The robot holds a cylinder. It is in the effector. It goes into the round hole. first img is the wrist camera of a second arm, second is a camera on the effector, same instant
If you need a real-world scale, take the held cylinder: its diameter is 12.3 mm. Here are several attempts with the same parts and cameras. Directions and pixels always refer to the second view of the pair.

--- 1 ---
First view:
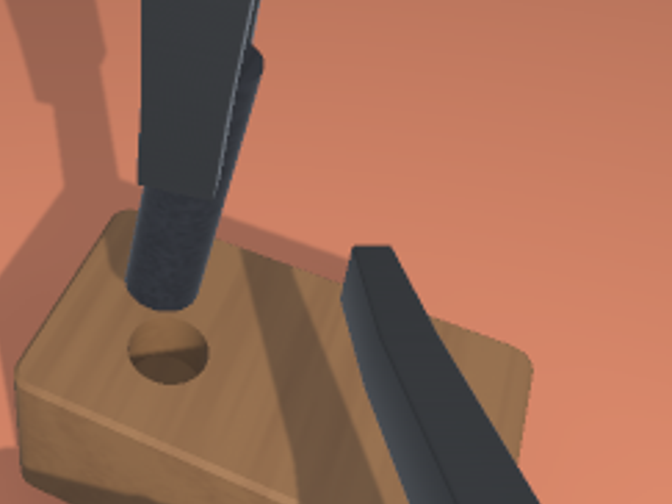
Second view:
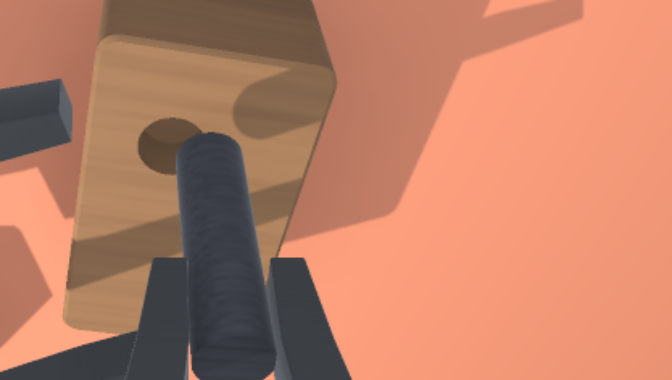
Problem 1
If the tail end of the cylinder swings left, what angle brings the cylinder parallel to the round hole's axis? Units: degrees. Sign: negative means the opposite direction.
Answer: 2

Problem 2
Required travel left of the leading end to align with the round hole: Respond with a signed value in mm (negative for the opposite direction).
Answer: 6.8

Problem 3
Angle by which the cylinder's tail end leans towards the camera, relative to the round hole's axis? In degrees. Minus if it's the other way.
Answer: -5

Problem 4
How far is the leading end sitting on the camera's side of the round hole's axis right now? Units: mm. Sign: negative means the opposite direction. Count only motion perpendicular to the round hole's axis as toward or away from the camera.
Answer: 3.0
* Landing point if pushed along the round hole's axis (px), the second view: [207, 133]

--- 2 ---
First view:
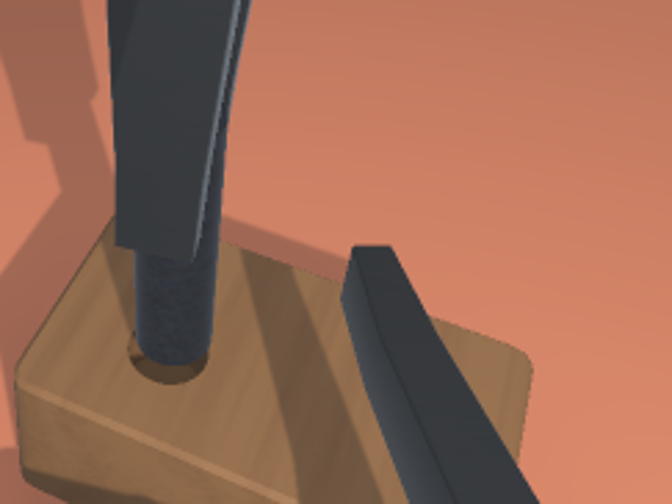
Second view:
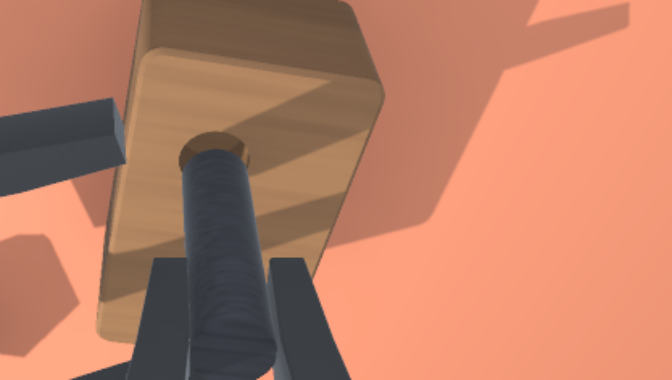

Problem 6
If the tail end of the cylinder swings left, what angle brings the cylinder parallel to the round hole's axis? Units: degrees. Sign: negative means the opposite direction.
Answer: 1

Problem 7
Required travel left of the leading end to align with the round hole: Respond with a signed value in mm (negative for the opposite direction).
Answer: -0.1

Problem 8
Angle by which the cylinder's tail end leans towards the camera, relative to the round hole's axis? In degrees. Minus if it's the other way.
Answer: 4

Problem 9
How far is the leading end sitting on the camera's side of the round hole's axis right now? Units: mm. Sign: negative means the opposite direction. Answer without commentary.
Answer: -0.5
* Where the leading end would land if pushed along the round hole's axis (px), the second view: [213, 163]

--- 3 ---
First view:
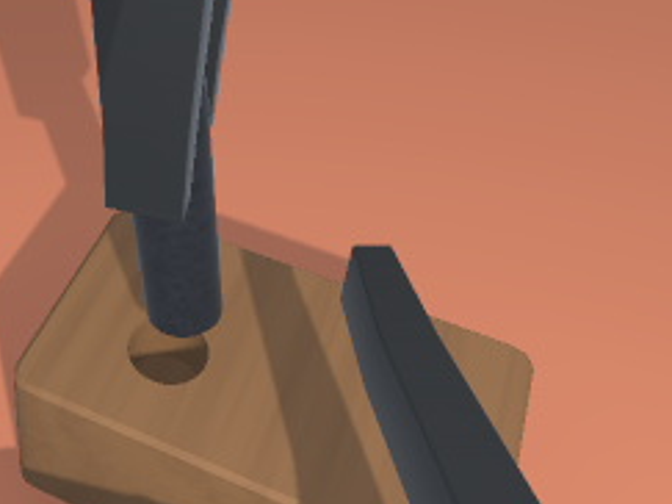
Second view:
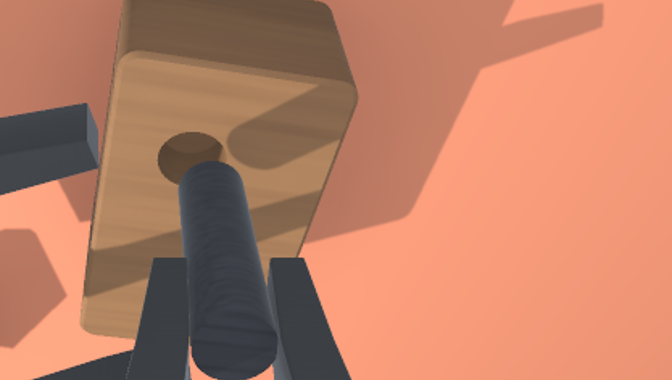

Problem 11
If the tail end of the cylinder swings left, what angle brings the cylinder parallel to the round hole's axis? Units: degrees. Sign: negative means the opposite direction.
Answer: 2

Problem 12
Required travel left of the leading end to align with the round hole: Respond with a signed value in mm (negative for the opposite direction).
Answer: 3.3

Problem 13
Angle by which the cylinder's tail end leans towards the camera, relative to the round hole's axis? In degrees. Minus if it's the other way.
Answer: 10

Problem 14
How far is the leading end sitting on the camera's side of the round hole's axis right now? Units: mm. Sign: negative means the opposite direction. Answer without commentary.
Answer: -1.5
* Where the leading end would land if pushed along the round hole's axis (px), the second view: [209, 165]
